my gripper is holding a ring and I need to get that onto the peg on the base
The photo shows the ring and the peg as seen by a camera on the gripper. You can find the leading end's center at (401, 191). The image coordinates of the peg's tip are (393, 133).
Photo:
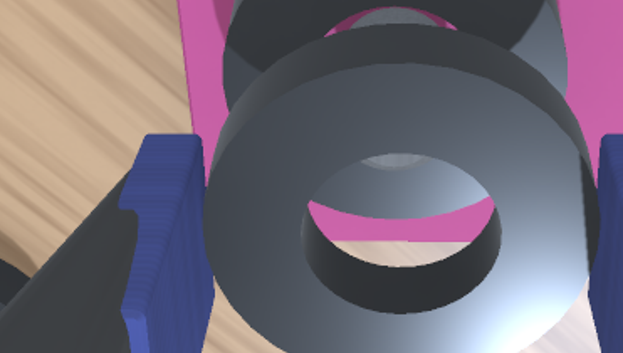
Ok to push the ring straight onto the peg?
Yes. It's lined up and straight, so guide it straight on.
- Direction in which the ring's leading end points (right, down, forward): [0.00, -0.61, 0.79]
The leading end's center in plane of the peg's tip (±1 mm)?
No
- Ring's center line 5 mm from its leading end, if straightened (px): (401, 221)
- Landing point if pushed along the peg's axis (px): (401, 144)
